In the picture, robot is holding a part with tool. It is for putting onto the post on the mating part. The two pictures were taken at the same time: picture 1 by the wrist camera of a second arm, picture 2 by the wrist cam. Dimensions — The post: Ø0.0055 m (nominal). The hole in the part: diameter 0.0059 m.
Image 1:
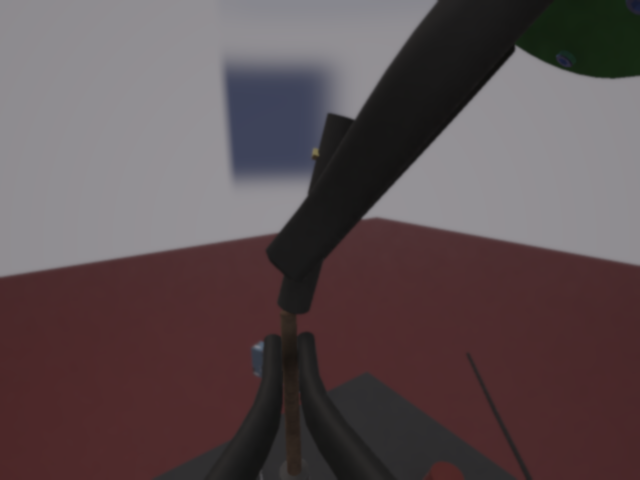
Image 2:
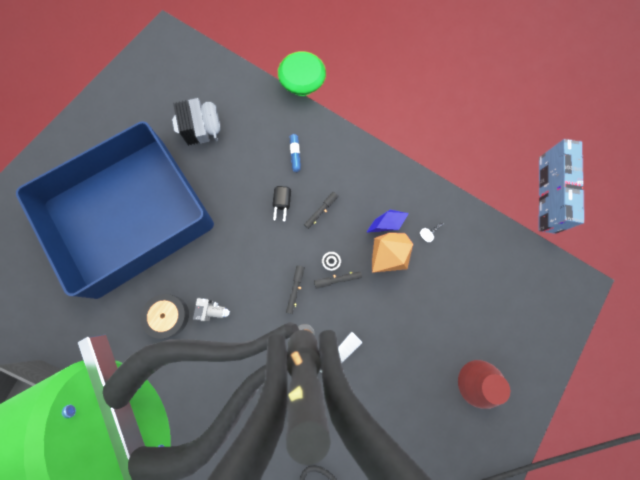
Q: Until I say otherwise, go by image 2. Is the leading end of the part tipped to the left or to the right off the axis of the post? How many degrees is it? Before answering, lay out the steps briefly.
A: Leading end at (302, 343)
50 mm back along its center line: (306, 415)
If it were straight, that would be at (303, 352)
The difference has a component of 4.2 px to the right
At about 4.24 px/mm, that's 4.2 / 4.24 = 1.0 mm
Its back end leans asin(1.0 / 50) = 1° that way, so its leading end points to the left
So: 1° left

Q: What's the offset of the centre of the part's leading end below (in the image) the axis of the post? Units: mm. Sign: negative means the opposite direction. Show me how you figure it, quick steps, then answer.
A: Leading end at (302, 343), post at (306, 336)
Gap along the axis ≈ 3.3 mm
Pushed straight on, it lands at (302, 343)
Its miss has a component of 7.3 px toward the bottom of the picture
Scale that way ≈ 2.67 px/mm
Offset = 7.3 / 2.67 = 2.7 mm
So: 2.7

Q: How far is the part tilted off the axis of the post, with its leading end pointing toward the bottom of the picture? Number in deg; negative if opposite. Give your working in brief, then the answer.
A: Leading end at (302, 343)
50 mm back along its center line: (306, 415)
If it were straight, that would be at (303, 352)
The difference has a component of 63.6 px toward the bottom of the picture
At about 4.56 px/mm, that's 63.6 / 4.56 = 13.9 mm
Its back end leans asin(13.9 / 50) = 16° that way, so its leading end points toward the top of the picture
So: -16

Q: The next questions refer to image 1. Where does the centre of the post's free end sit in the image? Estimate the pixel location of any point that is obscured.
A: (288, 312)

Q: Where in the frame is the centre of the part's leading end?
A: (293, 305)

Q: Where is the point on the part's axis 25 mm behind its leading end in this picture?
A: (311, 235)

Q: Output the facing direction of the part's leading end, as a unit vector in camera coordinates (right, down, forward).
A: [-0.25, 0.93, 0.28]

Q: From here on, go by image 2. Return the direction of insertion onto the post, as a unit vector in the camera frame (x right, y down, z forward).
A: [-0.05, 0.25, 0.97]

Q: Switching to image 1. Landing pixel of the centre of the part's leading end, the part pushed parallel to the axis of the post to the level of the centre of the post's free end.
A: (293, 315)

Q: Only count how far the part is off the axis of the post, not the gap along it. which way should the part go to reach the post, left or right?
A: left
